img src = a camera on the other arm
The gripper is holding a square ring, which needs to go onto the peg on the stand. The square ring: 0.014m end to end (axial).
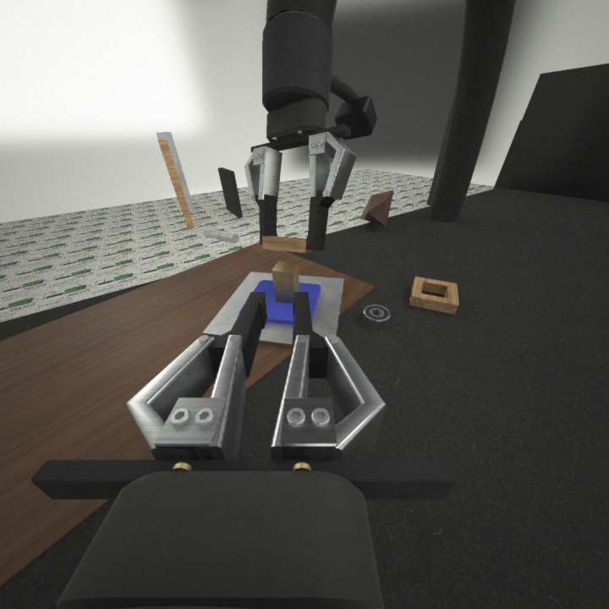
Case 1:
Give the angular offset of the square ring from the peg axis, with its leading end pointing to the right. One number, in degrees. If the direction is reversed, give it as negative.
-7.4

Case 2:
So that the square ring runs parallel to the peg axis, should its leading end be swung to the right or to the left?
right

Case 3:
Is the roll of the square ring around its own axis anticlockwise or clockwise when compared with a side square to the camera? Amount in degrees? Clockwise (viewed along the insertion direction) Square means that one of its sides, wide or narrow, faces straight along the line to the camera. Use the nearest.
clockwise, 17.0°

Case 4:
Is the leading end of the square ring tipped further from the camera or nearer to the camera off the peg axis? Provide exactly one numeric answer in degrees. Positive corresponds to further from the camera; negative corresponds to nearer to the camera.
-19.4

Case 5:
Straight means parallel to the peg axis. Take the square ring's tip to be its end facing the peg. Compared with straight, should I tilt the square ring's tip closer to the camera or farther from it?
Farther from the camera.

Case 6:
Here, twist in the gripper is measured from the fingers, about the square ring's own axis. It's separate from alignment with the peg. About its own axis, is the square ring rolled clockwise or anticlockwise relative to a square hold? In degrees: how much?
anticlockwise, 24.6°

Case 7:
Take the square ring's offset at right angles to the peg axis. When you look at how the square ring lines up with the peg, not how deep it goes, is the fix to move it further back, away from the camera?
No

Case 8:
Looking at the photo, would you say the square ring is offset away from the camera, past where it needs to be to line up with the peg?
Yes

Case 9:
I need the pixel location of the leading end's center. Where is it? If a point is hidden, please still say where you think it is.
[289, 249]

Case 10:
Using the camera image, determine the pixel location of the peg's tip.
[285, 266]

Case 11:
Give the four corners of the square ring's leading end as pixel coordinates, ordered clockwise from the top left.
[261, 249], [277, 247], [314, 250], [305, 252]

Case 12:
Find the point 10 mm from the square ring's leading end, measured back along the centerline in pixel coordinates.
[290, 241]

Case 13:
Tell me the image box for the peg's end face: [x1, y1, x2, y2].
[271, 260, 297, 272]

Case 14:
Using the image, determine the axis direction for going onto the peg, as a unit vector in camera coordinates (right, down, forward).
[0.04, 0.81, 0.59]

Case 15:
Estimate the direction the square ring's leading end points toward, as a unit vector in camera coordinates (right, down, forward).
[-0.06, 0.96, 0.28]

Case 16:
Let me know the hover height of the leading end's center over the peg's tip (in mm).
10.8 mm

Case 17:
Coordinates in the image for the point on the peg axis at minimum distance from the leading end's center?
[284, 257]

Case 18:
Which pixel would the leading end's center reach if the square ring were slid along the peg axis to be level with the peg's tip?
[290, 258]

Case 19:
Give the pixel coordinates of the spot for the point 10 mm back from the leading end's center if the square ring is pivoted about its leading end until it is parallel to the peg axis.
[289, 241]
